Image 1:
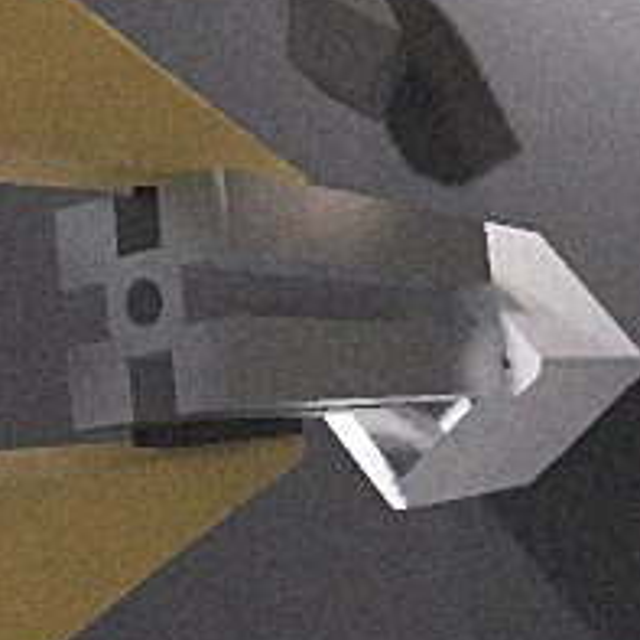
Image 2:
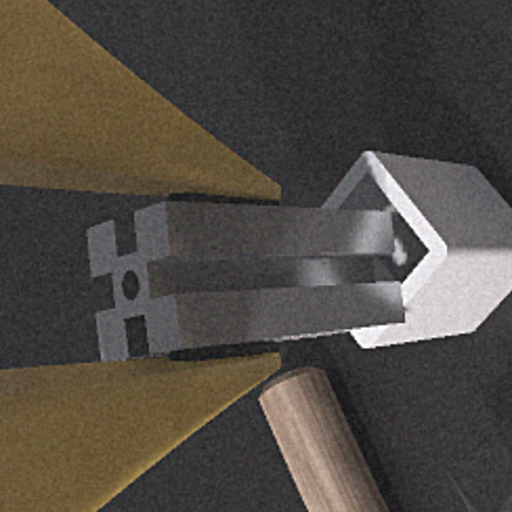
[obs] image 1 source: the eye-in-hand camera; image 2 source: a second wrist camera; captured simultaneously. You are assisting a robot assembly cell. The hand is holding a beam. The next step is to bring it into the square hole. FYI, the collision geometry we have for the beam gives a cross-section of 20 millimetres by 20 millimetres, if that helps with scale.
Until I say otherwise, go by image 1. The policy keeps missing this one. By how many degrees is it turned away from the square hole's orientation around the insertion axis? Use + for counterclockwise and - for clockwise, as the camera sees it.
-34.5°
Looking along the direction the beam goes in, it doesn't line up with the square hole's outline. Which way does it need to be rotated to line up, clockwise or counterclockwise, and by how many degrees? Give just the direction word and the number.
counterclockwise 34.5
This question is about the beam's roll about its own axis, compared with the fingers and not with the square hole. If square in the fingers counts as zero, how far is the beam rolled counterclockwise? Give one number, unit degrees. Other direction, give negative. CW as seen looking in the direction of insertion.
8.7
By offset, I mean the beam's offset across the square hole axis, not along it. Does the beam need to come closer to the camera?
No.
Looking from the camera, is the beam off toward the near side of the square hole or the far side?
Near side
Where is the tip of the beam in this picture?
(421, 318)
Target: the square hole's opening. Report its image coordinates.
(404, 358)
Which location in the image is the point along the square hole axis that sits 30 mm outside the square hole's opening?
(261, 358)
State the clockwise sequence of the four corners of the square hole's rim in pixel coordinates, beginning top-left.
(409, 237), (512, 364), (400, 479), (304, 353)
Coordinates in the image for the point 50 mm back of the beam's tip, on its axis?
(154, 303)
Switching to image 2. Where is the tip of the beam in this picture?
(355, 275)
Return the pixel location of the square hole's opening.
(365, 249)
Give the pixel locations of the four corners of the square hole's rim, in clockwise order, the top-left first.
(367, 170), (430, 250), (365, 328), (307, 248)
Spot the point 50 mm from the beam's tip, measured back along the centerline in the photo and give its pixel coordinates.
(138, 285)
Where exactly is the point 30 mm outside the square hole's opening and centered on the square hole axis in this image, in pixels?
(248, 250)
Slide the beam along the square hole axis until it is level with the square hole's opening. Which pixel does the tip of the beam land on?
(356, 275)
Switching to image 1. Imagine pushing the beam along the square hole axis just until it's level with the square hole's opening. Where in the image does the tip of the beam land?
(421, 319)
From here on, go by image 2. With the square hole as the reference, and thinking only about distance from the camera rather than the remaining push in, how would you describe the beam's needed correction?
Closer to the camera
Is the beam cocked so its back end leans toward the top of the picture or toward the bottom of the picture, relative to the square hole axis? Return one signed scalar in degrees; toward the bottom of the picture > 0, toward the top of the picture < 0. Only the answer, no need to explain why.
0.0
